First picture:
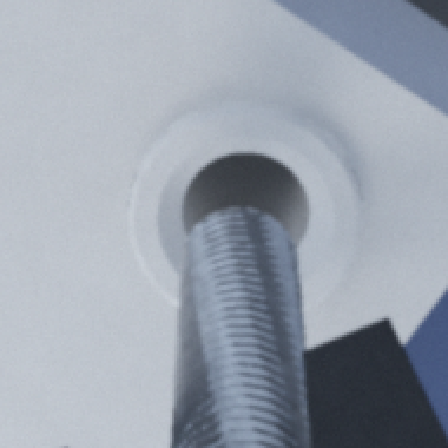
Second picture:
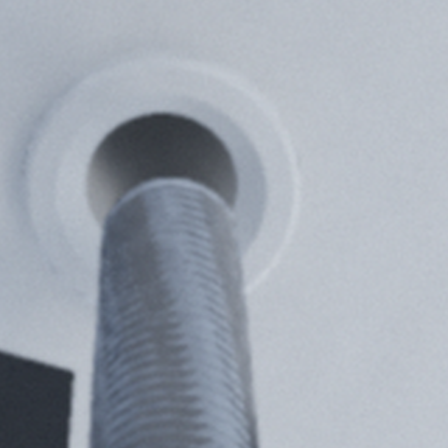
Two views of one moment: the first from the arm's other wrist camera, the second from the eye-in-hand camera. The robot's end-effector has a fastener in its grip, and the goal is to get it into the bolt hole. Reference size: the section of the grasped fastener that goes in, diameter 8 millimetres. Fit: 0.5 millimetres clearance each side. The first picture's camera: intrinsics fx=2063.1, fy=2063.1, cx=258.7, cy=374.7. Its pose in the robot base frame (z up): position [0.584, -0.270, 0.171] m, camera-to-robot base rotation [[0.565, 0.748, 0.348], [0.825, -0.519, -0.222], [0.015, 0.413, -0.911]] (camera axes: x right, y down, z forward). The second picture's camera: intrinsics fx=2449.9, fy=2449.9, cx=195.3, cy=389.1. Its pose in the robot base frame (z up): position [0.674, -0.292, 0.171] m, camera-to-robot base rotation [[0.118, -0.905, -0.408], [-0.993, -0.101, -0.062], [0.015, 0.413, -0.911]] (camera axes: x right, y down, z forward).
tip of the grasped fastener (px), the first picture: (239, 261)
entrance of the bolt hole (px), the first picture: (245, 221)
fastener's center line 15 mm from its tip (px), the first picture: (240, 352)
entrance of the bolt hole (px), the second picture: (161, 194)
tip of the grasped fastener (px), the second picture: (170, 242)
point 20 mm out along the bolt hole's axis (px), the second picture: (162, 328)
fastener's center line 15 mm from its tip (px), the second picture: (171, 349)
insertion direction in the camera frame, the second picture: [-0.01, -0.41, 0.91]
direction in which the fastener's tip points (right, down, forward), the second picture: [-0.02, -0.41, 0.91]
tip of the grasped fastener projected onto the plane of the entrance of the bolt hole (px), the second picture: (169, 197)
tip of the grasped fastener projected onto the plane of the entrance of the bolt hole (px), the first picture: (238, 223)

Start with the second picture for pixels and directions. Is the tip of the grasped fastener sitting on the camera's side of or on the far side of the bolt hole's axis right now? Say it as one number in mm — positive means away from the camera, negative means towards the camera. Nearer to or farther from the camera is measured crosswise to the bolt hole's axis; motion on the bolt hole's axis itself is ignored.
0

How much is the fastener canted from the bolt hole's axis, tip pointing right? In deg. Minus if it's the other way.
0

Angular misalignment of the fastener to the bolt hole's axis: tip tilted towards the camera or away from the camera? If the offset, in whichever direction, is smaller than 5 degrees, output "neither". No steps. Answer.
neither
